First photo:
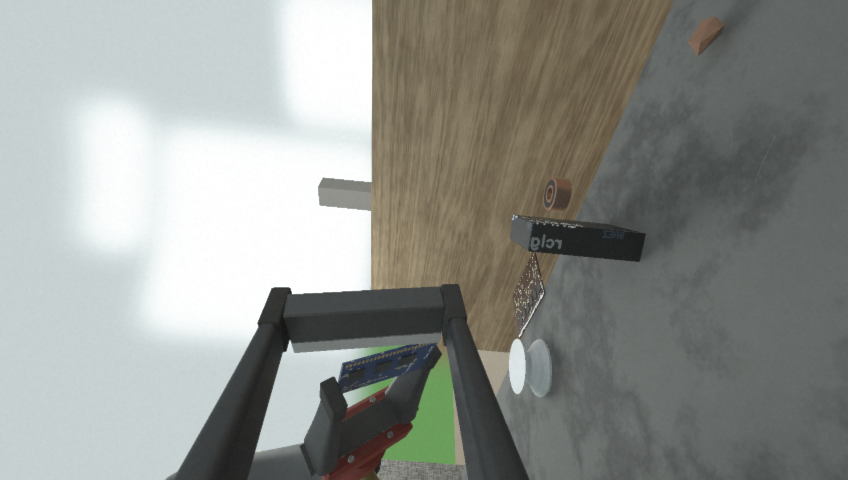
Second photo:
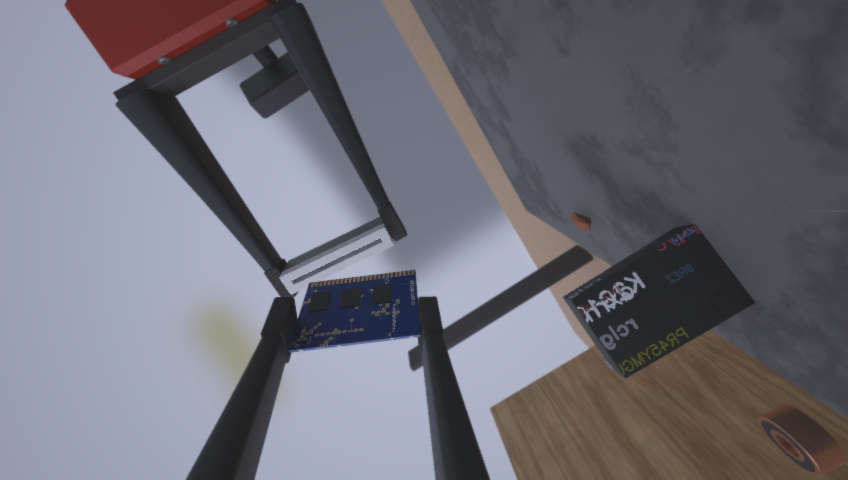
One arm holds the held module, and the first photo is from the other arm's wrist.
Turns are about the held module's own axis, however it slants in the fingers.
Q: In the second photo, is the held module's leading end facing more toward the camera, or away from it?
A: Away

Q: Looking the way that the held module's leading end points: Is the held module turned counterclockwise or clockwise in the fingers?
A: Counterclockwise

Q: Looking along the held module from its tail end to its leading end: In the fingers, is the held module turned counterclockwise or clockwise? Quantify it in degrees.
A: 10 degrees counterclockwise
